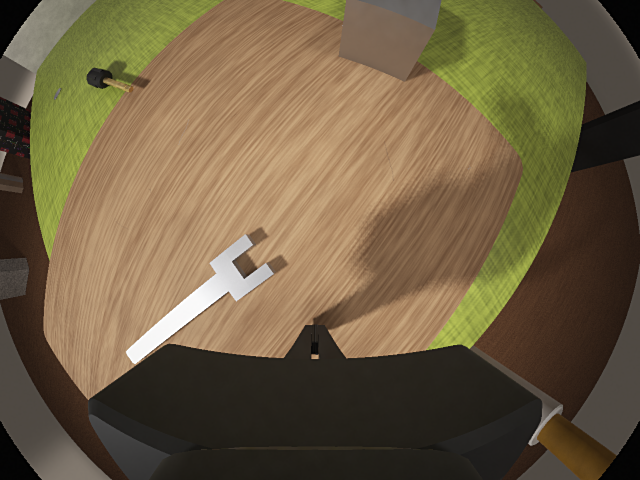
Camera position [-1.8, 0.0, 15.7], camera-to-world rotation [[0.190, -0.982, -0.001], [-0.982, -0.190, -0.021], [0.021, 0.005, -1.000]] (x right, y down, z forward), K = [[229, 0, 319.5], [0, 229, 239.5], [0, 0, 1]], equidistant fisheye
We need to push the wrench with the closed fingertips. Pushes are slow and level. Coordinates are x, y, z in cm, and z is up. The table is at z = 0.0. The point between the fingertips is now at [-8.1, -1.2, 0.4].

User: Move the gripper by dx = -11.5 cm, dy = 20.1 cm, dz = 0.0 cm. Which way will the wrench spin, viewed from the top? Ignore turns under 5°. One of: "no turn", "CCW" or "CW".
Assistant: no turn
